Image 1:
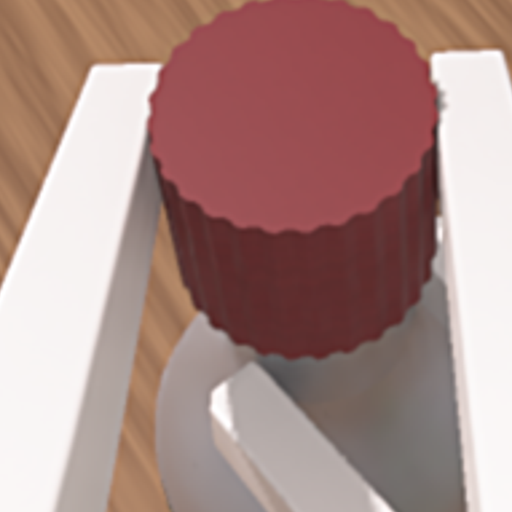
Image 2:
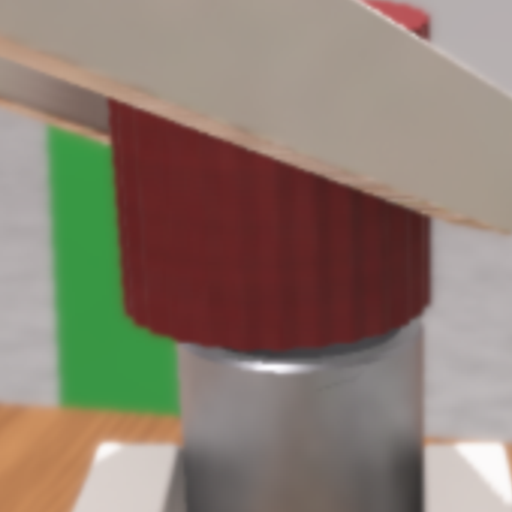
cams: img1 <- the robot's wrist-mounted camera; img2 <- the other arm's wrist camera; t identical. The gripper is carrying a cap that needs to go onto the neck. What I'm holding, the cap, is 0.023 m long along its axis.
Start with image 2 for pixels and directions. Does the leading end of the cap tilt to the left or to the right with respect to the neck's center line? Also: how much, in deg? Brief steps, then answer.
Leading end at (278, 299)
10 mm back along its center line: (273, 183)
If it were straight, that would be at (274, 183)
The difference has a component of 0.9 px to the left
At about 12.19 px/mm, that's 0.9 / 12.19 = 0.1 mm
Its back end leans asin(0.1 / 10) = 1° that way, so its leading end points to the right
=> 1° right
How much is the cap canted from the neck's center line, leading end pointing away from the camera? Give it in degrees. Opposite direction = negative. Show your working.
If it were straight, the cap would be seen about 73° from end-on
It's seen about 72° from end-on
Its back end leans 73 - 72 = 1° nearer to the camera, so its leading end points further from the camera
=> +1
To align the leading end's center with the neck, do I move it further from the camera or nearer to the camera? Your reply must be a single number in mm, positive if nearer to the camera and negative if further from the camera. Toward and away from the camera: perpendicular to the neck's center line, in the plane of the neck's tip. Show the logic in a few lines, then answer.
Image 2: leading end at (278, 299), neck at (300, 325)
Image 1: leading end at (307, 242), neck at (310, 236)
Let g be the gap along the axis, d the offset away from image 2's camera, and s the offset to the right in image 2
s ≈ -1.8 mm
In image 2 it looks 2.2 mm out along the axis: 0.95 g + 0.31 d = 2.2
In image 1 it looks -0.3 mm across the axis (right is positive): -0.62 d + 0.78 s = -0.3
Solving: g = 2.9 mm, d = -1.8 mm
=> -1.8
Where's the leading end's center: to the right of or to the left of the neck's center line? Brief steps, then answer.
Leading end at (278, 299), neck at (300, 325)
Gap along the axis ≈ 2.9 mm
Pushed straight on, it lands at (279, 332)
Its miss has a component of 21.2 px to the left
Scale that way ≈ 11.73 px/mm
Offset = 21.2 / 11.73 = 1.8 mm
=> left
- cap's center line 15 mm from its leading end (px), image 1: (298, 159)
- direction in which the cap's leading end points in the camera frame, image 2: [0.01, 0.92, 0.39]
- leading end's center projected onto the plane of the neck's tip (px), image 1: (309, 257)
